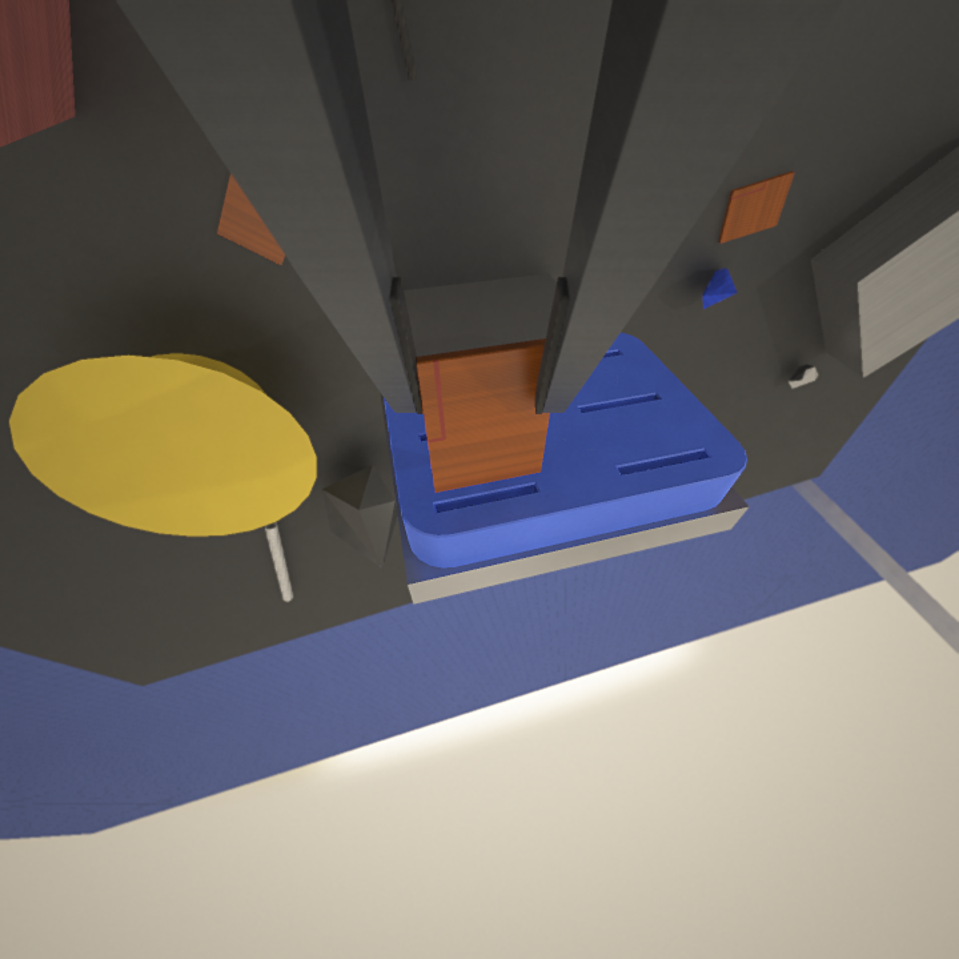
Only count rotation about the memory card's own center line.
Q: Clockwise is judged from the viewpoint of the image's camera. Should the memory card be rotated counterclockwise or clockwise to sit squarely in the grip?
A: Clockwise
